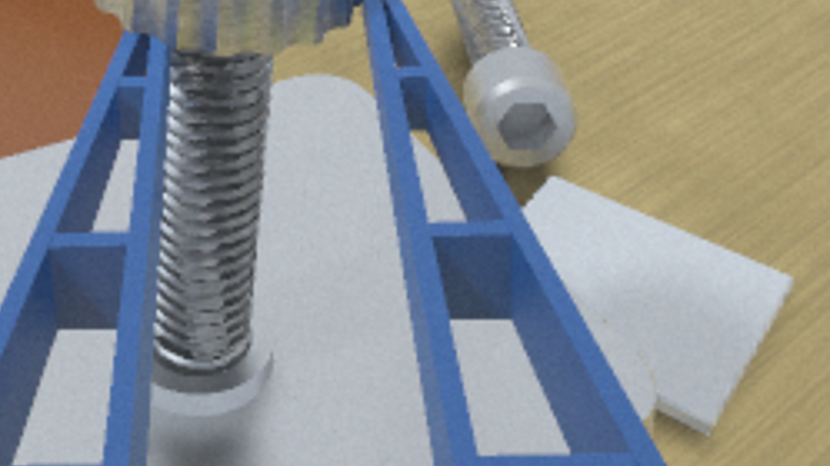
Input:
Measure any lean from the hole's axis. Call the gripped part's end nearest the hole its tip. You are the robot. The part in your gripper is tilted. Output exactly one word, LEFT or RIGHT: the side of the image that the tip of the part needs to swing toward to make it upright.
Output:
RIGHT
